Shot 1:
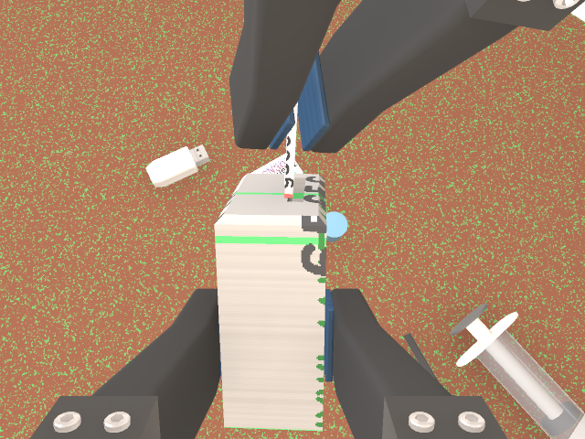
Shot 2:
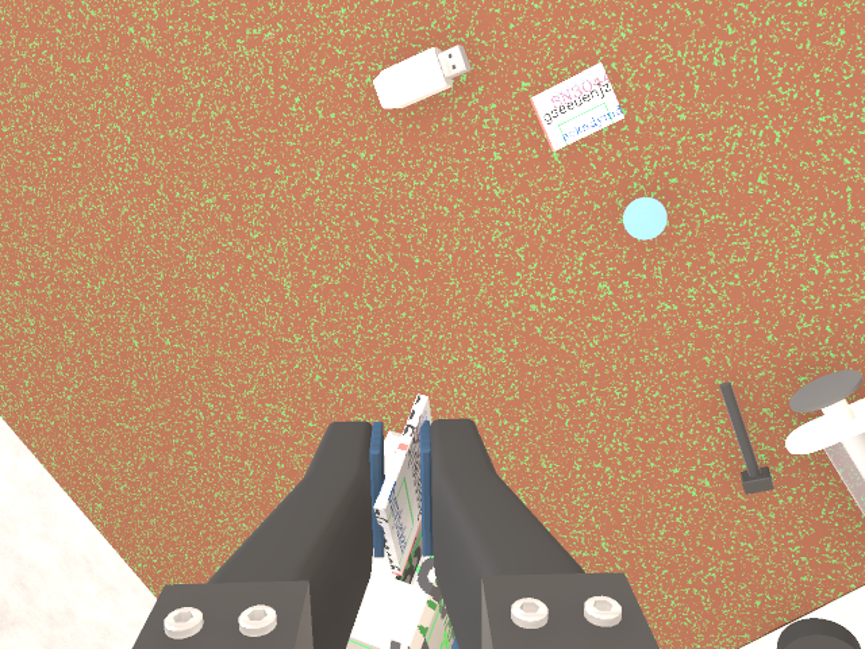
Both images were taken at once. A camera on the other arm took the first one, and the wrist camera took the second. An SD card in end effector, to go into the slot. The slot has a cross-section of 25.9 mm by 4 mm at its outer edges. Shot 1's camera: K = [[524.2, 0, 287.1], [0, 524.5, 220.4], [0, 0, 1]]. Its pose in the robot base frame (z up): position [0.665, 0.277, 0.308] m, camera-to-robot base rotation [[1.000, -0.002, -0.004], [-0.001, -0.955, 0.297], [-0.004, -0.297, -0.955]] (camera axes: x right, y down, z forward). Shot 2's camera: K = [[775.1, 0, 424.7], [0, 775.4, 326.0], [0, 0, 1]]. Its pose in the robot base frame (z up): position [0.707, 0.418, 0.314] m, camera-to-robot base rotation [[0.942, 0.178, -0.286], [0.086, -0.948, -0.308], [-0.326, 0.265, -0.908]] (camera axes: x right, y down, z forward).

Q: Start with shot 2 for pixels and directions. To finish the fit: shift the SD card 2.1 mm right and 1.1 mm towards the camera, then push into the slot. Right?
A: Not yet. Tilt the SD card's back end 2° left, pivoting on its leading end. Roll it 3° clockwise, as seen from its back end. Then make that move, and push it straight in.

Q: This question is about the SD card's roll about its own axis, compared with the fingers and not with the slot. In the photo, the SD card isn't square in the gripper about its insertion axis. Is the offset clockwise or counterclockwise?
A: Clockwise

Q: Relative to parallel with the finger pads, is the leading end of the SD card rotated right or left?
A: Right
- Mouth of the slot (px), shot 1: (297, 188)
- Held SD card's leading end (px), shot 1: (288, 186)
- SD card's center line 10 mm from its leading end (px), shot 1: (290, 149)
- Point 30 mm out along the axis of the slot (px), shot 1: (297, 74)
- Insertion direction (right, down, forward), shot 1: [0.00, 0.95, 0.31]
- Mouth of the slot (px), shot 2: (427, 525)
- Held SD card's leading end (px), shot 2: (416, 521)
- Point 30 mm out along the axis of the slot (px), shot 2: (408, 455)
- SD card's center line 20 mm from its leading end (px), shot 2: (407, 479)
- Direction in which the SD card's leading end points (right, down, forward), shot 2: [0.07, 0.61, 0.79]
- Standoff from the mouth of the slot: 0.7 mm
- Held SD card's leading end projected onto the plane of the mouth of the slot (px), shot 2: (416, 523)
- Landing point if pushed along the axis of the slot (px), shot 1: (288, 189)

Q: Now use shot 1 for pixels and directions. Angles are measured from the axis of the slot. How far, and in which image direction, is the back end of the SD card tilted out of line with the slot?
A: 3° to the right

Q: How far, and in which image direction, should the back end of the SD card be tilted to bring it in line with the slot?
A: 3° to the left
